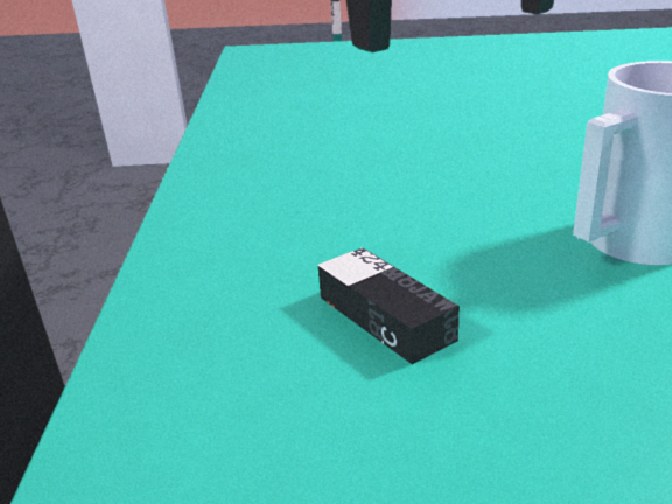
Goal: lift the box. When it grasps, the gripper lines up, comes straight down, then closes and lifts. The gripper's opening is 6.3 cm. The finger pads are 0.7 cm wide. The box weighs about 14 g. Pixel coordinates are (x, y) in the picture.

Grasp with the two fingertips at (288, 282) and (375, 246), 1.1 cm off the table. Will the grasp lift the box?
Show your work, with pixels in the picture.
Way in: clear.
Between the pads: nothing. They close 0.7 cm to the side of it.
Answer: No
